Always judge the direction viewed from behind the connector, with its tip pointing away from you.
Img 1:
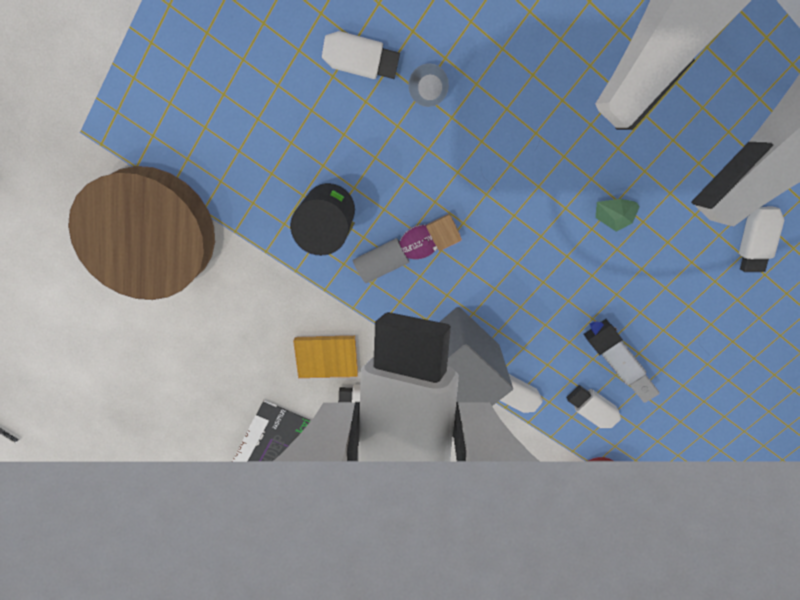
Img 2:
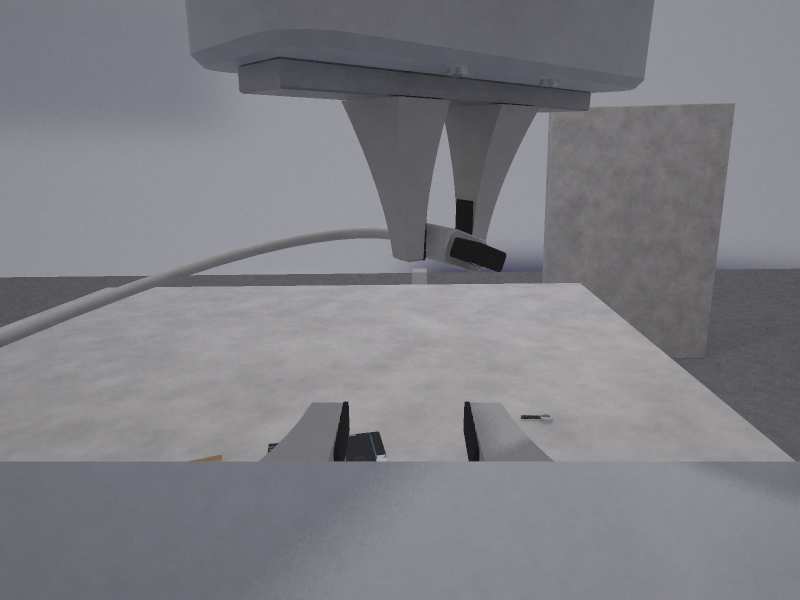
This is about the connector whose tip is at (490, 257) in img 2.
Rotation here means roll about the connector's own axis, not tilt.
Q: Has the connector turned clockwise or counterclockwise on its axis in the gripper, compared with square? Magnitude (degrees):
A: counterclockwise, 21.3°
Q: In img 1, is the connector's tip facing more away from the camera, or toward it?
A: toward
